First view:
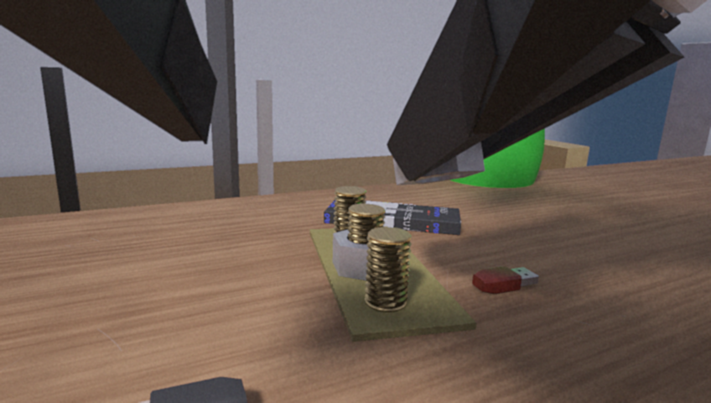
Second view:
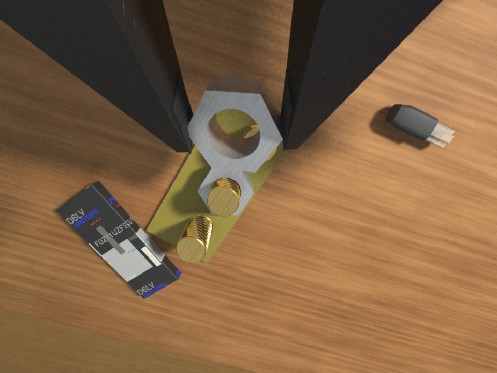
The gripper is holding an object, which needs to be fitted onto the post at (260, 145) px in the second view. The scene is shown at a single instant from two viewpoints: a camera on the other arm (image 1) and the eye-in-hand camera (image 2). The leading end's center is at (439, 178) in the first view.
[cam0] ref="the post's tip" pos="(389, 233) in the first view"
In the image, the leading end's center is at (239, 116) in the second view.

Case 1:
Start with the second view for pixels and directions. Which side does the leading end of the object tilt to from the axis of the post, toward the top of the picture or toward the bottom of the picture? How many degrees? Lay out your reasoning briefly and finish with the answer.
Leading end at (239, 116)
10 mm back along its center line: (236, 127)
If it were straight, that would be at (238, 118)
The difference has a component of 9.0 px toward the bottom of the picture
At about 2.62 px/mm, that's 9.0 / 2.62 = 3.4 mm
Its back end leans asin(3.4 / 10) = 20° that way, so its leading end points toward the top of the picture
Final answer: Up, 20 degrees

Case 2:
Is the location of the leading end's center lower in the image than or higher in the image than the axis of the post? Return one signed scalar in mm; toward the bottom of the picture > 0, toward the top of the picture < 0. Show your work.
Leading end at (239, 116), post at (260, 145)
Gap along the axis ≈ 26.6 mm
Pushed straight on, it lands at (241, 113)
Its miss has a component of 31.9 px toward the top of the picture
Scale that way ≈ 1.89 px/mm
Offset = 31.9 / 1.89 = 16.9 mm
Final answer: -16.9

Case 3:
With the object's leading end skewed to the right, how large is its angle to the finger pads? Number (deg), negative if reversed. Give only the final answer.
7

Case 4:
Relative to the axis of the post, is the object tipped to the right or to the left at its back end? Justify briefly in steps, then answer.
Leading end at (239, 116)
10 mm back along its center line: (236, 127)
If it were straight, that would be at (238, 118)
The difference has a component of 2.9 px to the left
At about 2.55 px/mm, that's 2.9 / 2.55 = 1.1 mm
Its back end leans asin(1.1 / 10) = 6° that way, so its leading end points to the right
Final answer: Left
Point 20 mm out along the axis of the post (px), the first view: (392, 189)
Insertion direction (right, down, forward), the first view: [-0.03, 0.96, 0.27]
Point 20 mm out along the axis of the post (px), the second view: (262, 152)
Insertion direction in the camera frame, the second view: [0.01, -0.32, 0.95]
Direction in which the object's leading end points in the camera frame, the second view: [0.13, -0.62, 0.77]
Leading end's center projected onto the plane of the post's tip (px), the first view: (434, 238)
